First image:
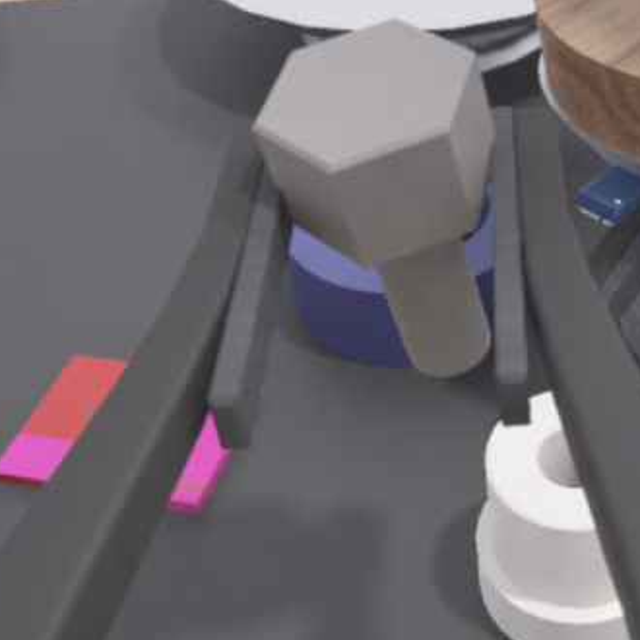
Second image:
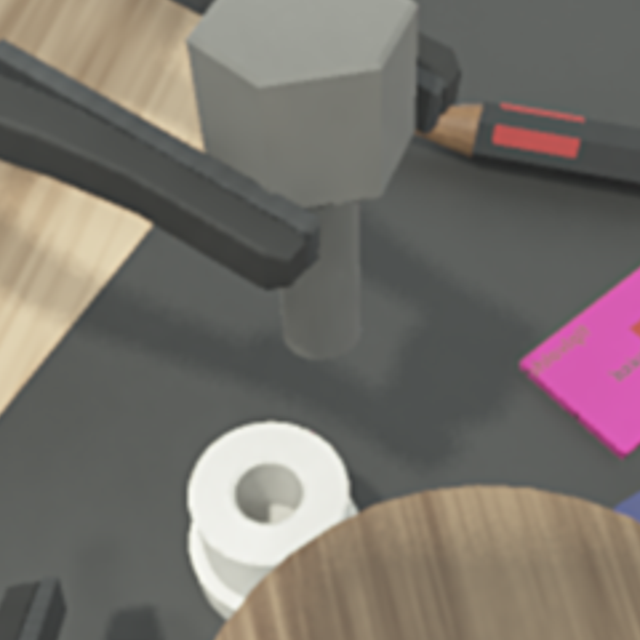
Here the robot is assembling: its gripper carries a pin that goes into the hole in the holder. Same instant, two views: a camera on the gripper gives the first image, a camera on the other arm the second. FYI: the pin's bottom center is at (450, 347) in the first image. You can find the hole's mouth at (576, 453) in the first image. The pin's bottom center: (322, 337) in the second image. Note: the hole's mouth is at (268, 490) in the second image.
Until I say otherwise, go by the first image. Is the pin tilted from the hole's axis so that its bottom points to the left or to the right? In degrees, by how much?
right, 8°
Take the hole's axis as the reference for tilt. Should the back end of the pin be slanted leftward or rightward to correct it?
It should be slanted rightward.
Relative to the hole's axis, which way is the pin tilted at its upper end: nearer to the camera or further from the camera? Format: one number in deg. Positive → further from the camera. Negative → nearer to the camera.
-7
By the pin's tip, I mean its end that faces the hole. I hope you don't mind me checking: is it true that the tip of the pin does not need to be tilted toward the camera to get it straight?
No
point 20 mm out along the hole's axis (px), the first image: (573, 333)
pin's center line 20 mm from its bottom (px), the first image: (410, 226)
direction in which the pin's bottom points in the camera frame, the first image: [0.17, 0.72, 0.67]
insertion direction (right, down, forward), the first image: [0.04, 0.82, 0.58]
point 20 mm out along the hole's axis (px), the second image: (256, 412)
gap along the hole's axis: 19 mm
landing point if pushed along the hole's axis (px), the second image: (325, 418)
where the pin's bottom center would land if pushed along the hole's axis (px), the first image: (462, 460)
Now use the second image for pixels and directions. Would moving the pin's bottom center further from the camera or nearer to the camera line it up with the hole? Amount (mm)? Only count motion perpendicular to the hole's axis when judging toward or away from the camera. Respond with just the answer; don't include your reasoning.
nearer, 11 mm
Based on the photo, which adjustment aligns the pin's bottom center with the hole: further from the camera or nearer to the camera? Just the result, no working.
nearer
